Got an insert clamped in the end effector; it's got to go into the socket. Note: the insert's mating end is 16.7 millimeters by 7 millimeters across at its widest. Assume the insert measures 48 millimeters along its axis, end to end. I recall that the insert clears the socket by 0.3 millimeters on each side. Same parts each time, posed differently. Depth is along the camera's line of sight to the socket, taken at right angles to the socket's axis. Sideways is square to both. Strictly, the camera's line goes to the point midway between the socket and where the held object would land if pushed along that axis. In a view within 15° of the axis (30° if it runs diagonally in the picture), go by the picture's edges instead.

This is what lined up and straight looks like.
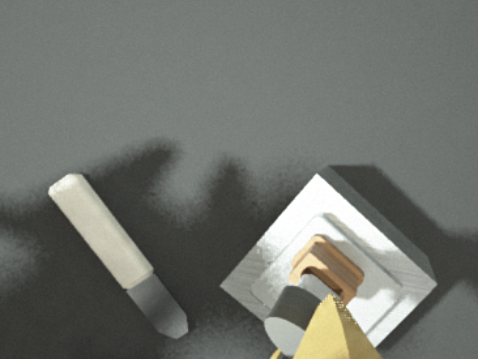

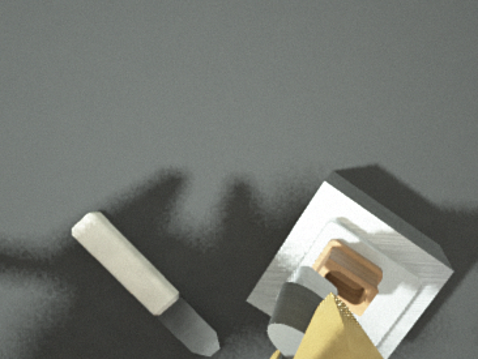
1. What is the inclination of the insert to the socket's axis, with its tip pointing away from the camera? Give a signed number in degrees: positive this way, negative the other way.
-4.3

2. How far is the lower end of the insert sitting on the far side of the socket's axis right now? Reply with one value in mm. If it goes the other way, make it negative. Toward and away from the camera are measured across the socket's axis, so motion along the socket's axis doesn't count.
-4.2

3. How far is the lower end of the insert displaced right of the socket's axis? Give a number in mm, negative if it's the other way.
-10.0

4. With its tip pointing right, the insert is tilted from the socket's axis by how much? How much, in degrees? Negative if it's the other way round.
-2.4
